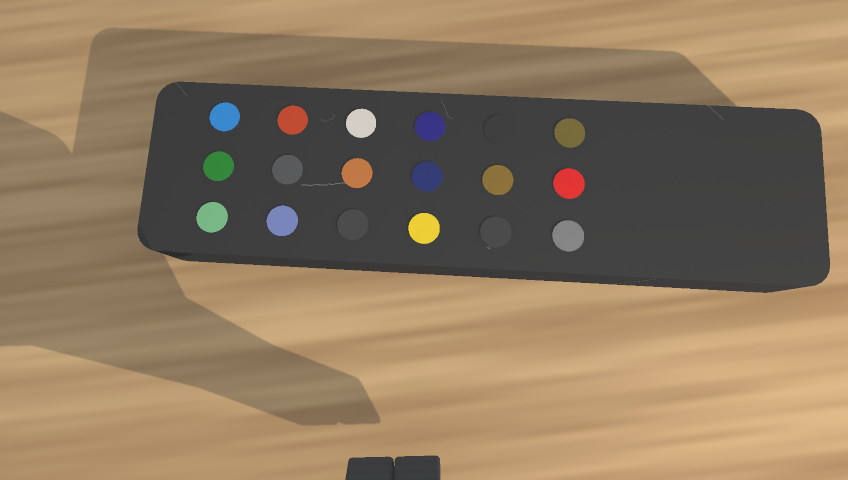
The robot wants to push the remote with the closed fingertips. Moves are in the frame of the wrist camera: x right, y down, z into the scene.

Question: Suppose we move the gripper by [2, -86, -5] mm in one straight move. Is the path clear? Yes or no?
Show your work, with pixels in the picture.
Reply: Path of the gripper's tip: [394, 467] to [402, 64]
Height above the table: 11 mm to 31 mm
Nothing is in the way.
Answer: Yes
